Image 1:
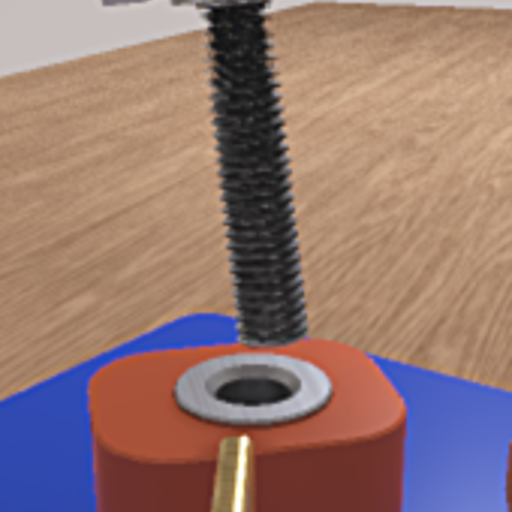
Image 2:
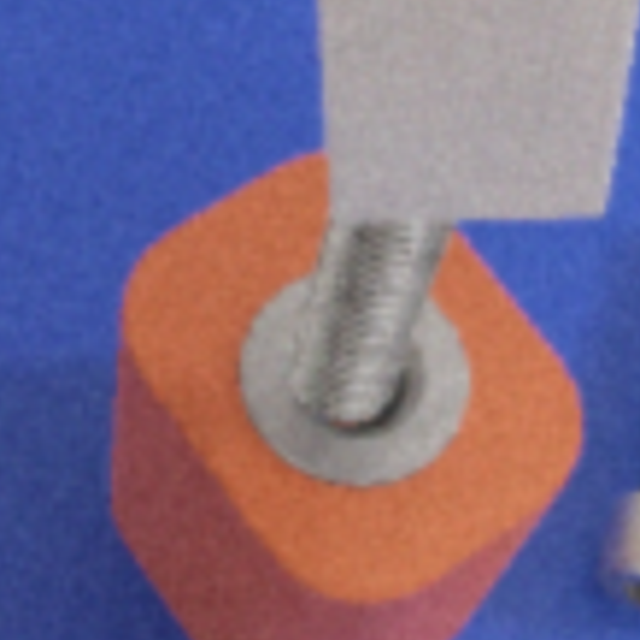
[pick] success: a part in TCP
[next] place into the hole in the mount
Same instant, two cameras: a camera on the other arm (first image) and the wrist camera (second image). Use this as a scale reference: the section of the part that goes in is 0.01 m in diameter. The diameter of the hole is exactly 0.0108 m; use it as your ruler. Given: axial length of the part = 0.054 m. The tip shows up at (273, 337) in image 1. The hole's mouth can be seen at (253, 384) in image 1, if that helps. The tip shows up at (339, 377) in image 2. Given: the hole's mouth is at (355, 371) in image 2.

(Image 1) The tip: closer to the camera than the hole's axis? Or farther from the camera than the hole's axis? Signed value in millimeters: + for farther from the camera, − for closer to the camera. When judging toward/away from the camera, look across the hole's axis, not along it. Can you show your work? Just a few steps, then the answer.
Image 1: tip at (273, 337), hole at (253, 384)
Image 2: tip at (339, 377), hole at (355, 371)
Let g be the gap along the axis, d the offset away from image 1's camera, and s the offset to the right in image 1
s ≈ 2.8 mm
In image 1 it looks 6.3 mm out along the axis: 0.9 g + 0.43 d = 6.3
In image 2 it looks -1.2 mm across the axis (right is positive): 0.74 d + 0.68 s = -1.2
Solving: g = 9.0 mm, d = -4.2 mm
Answer: -4.2

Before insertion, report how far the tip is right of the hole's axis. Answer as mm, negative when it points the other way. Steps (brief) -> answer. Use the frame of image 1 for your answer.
Tip at (273, 337), hole at (253, 384)
Gap along the axis ≈ 8.9 mm
Pushed straight in, it lands at (273, 397)
Its miss has a component of 20.4 px right
Scale that way ≈ 7.2 px/mm
Offset = 20.4 / 7.2 = 2.8 mm
Answer: +2.8

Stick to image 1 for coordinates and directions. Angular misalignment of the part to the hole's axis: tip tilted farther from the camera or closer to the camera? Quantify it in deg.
5 degrees closer

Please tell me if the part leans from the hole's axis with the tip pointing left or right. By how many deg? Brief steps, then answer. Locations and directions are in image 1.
Tip at (273, 337)
30 mm back along its center line: (247, 112)
If it were straight, that would be at (272, 113)
The difference has a component of 25.2 px left
At about 8.0 px/mm, that's 25.2 / 8.0 = 3.2 mm
Its rear end leans asin(3.2 / 30) = 6° that way, so its tip points right
Answer: 6 degrees right

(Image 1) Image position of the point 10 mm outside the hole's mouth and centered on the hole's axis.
(252, 318)

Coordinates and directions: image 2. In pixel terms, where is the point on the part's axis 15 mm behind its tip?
(368, 289)

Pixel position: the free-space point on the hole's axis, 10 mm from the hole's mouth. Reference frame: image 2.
(370, 330)

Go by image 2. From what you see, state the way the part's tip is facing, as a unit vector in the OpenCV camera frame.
[-0.14, 0.54, 0.83]

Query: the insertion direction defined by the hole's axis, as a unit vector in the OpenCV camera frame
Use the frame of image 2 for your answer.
[-0.10, 0.42, 0.90]

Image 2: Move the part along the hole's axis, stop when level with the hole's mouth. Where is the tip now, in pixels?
(327, 412)
